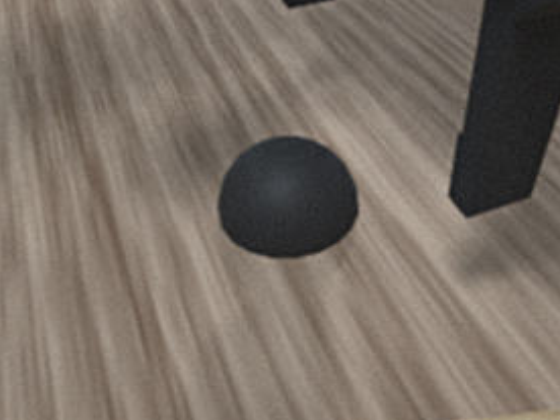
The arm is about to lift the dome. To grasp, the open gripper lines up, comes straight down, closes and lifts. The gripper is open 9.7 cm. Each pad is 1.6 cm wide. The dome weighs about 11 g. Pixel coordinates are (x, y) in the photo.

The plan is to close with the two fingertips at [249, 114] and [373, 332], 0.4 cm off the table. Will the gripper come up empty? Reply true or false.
false
